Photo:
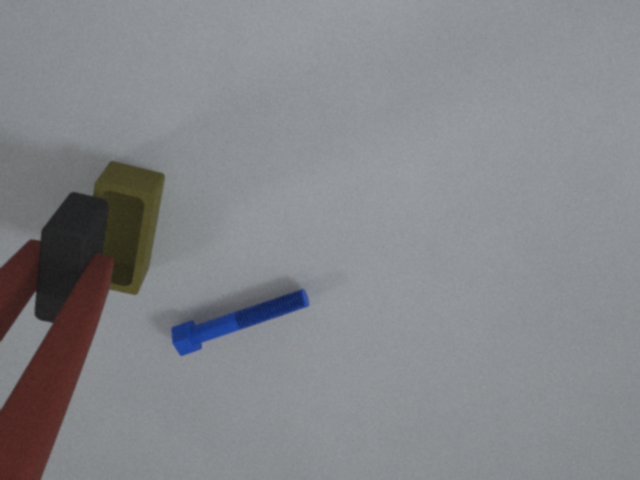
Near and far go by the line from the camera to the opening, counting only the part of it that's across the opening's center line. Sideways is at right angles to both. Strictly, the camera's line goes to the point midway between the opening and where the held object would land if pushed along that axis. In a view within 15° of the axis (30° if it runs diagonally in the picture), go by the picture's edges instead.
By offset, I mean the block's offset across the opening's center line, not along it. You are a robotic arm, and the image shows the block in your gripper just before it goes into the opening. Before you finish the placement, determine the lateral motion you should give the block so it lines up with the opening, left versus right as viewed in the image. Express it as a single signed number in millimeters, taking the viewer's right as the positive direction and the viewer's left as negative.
+7.5 mm

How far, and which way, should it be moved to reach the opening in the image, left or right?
7.5 mm right
